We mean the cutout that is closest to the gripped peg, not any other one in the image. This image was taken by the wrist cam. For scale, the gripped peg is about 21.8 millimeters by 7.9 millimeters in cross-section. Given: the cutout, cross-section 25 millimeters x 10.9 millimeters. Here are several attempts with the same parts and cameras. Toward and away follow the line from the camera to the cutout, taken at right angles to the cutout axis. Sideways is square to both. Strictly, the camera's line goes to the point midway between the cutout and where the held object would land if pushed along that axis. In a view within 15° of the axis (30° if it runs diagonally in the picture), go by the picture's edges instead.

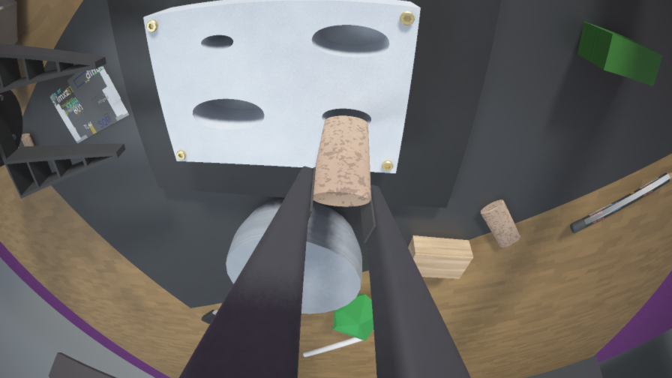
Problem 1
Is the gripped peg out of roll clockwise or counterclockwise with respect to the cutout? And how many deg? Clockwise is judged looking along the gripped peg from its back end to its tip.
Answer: 0 degrees

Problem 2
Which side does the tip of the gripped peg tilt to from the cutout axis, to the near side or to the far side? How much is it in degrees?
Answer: 0 degrees

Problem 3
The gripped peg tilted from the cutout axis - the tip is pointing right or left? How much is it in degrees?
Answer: 0 degrees

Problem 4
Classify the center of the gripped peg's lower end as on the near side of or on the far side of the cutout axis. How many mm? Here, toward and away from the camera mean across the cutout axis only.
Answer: 1.4 mm to the far side

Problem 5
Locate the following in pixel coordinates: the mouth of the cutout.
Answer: (346, 118)

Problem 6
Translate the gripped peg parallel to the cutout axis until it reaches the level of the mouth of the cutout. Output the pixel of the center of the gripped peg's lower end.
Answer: (346, 120)

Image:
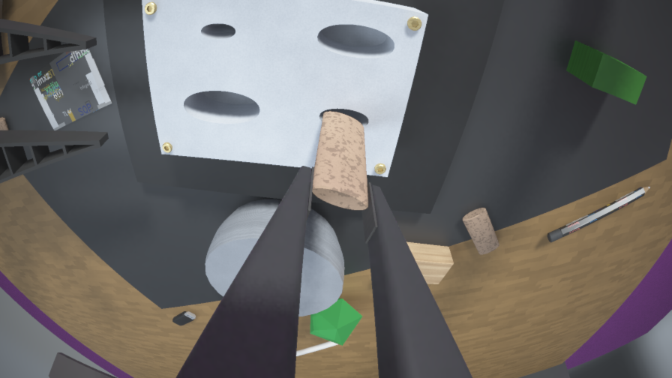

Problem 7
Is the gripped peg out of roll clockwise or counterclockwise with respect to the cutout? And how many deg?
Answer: 15 degrees clockwise

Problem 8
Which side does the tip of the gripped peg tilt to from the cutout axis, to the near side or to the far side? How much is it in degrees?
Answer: 2 degrees to the near side

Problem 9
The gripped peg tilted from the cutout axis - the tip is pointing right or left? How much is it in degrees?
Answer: 2 degrees right

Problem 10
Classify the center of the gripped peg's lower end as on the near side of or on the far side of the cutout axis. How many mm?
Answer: 1.1 mm to the far side

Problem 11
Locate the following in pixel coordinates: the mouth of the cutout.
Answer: (344, 118)

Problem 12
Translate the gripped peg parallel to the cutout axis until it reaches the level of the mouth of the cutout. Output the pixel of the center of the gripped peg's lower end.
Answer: (343, 120)

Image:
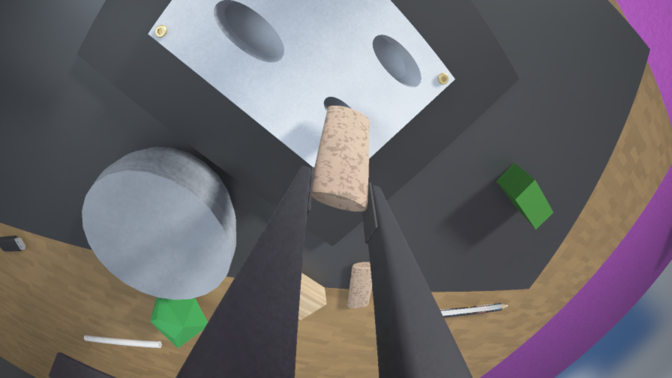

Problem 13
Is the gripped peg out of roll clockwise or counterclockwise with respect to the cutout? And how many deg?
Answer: 27 degrees counterclockwise

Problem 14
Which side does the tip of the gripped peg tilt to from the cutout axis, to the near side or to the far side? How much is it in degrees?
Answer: 8 degrees to the near side

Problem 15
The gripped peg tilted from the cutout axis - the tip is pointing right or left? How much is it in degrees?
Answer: 18 degrees right

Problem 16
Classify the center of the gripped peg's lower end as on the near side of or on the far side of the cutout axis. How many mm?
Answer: 1.3 mm to the near side

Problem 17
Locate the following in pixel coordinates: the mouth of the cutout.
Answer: (342, 114)

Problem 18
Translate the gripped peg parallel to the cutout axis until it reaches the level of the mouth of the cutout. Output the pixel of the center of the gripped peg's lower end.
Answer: (346, 109)

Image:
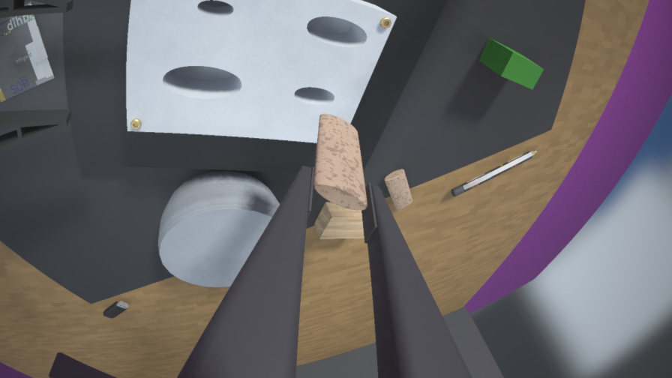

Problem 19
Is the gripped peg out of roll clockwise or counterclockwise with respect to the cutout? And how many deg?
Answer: 12 degrees clockwise

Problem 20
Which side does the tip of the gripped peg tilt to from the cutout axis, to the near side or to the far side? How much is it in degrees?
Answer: 16 degrees to the far side

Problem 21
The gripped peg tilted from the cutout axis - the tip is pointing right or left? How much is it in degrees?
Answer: 13 degrees right

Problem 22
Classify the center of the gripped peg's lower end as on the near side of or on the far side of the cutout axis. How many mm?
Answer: 2.5 mm to the far side

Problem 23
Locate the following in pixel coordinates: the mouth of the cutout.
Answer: (314, 96)

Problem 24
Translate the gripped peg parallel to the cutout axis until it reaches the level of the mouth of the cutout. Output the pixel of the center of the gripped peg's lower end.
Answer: (321, 96)

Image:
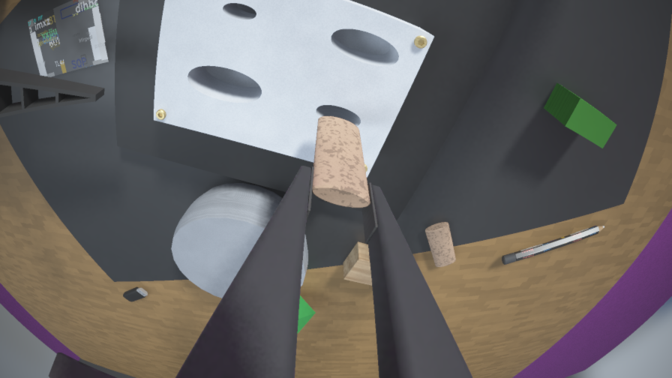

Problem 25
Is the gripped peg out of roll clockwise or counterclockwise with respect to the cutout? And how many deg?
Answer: 0 degrees

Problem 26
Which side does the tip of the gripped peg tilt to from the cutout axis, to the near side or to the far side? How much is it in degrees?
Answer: 0 degrees

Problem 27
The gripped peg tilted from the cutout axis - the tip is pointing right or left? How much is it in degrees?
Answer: 0 degrees

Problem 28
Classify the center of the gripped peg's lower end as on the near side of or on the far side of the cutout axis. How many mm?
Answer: 0.0 mm

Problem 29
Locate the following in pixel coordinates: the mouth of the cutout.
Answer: (338, 116)

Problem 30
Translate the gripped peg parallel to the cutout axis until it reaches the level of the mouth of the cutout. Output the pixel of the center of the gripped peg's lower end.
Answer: (338, 116)

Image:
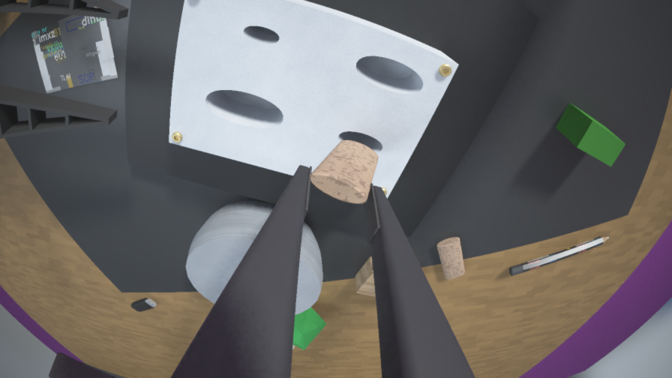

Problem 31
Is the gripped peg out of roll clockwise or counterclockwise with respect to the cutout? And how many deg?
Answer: 0 degrees

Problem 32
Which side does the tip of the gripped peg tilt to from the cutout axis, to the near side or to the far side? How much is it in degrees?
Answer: 19 degrees to the far side

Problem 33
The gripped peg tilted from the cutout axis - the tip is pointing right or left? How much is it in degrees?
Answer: 9 degrees right

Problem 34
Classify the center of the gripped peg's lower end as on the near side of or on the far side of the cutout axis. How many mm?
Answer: 1.7 mm to the far side

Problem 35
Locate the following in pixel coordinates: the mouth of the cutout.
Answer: (360, 142)

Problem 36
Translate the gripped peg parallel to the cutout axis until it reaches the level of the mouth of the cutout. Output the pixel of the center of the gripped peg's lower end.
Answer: (358, 145)

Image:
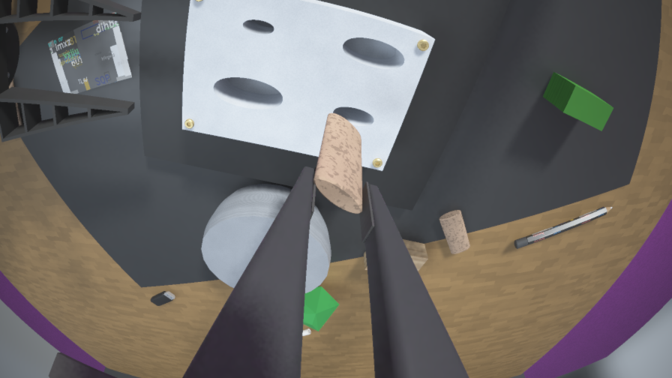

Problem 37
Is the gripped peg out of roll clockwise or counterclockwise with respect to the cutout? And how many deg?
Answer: 27 degrees clockwise

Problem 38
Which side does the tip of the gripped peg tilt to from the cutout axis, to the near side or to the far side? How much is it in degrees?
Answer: 2 degrees to the far side

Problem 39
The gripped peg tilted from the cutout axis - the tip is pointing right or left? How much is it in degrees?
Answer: 4 degrees right

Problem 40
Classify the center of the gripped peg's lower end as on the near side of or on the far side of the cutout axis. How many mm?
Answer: 6.7 mm to the near side

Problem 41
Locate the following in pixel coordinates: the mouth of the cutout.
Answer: (353, 116)

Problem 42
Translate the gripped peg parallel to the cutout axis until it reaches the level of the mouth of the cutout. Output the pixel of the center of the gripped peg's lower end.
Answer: (343, 107)

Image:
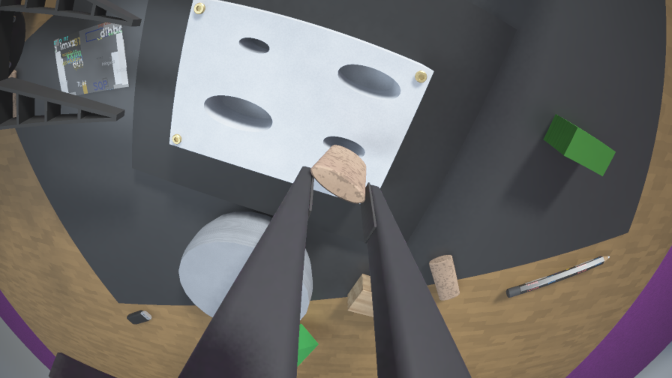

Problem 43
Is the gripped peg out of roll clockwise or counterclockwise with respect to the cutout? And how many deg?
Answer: 12 degrees clockwise

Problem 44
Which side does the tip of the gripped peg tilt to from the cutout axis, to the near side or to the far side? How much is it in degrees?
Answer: 15 degrees to the far side

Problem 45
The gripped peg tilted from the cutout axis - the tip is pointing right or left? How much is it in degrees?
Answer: 4 degrees right

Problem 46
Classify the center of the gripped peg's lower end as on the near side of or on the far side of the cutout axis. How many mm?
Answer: 0.3 mm to the far side

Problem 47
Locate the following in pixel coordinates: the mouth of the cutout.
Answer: (344, 147)

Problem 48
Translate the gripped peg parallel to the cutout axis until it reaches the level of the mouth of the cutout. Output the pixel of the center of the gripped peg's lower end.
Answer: (348, 147)
